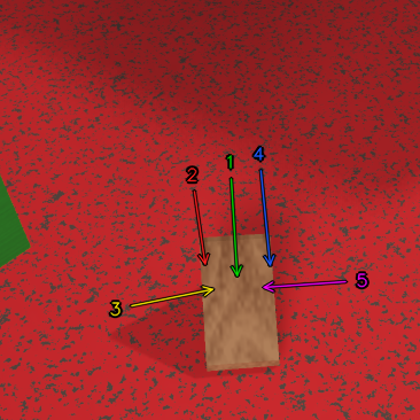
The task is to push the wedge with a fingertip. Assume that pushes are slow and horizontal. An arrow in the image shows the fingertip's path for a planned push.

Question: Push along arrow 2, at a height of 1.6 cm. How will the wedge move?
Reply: It slides, and turns counterclockwise by about 30° (seen from above).
